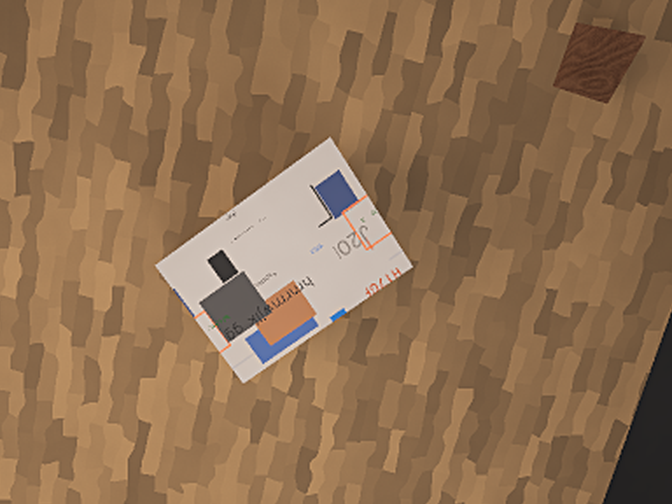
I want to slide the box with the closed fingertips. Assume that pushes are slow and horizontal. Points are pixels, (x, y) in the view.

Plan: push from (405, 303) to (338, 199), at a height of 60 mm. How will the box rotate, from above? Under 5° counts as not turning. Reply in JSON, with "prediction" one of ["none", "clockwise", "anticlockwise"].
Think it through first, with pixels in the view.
In the view, it goes mostly up.
The center of mass is at (279, 261).
The push's line passes right of the center of mass.
Pushing up, right of the center of mass, turns it counterclockwise.
Answer: {"prediction": "anticlockwise"}
